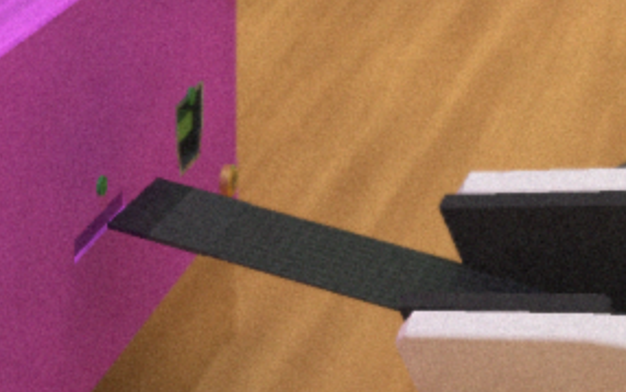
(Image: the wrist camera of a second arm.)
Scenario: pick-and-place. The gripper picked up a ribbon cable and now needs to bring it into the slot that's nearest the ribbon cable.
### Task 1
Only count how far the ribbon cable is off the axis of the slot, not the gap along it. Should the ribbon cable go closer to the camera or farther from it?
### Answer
Farther
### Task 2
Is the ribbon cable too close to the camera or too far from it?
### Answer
Too close
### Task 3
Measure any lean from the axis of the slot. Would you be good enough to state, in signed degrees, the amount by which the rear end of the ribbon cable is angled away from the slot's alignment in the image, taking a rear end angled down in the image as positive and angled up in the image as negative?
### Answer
+8°
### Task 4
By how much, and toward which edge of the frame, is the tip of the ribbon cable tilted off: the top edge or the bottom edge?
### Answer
8° toward the top edge
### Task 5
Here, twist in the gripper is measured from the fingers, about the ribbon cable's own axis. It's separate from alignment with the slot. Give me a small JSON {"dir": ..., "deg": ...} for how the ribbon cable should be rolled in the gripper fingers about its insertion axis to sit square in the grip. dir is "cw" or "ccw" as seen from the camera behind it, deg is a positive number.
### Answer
{"dir": "ccw", "deg": 23}
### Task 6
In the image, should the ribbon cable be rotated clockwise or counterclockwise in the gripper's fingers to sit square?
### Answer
counterclockwise
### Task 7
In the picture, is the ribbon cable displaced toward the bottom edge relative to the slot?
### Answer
No
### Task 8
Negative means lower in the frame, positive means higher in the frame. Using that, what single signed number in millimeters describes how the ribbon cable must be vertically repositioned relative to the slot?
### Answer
-2.5 mm
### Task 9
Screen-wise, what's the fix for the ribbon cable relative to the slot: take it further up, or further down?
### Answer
Take it further down on the screen.
